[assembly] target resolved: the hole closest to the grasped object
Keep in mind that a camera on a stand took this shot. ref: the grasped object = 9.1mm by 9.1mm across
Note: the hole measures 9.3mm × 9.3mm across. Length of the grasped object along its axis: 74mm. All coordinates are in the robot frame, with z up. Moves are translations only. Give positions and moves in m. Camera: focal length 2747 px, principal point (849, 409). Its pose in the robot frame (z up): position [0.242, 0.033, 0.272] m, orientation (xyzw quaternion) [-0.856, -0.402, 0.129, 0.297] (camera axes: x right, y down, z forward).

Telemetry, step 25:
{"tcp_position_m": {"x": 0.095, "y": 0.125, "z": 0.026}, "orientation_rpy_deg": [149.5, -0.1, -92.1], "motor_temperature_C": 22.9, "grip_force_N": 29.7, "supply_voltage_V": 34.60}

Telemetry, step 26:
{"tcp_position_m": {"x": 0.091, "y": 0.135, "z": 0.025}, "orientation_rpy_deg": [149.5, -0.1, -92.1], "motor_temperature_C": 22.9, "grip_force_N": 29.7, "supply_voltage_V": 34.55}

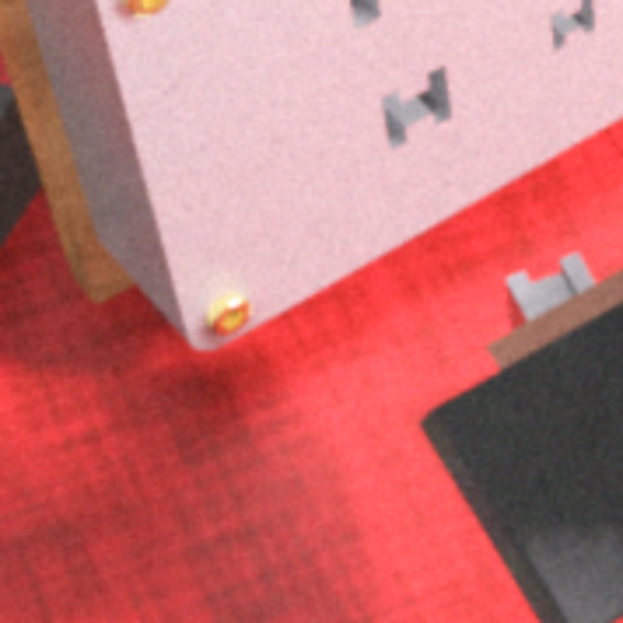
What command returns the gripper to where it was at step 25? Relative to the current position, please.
{"x": 0.004, "y": -0.010, "z": 0.001}
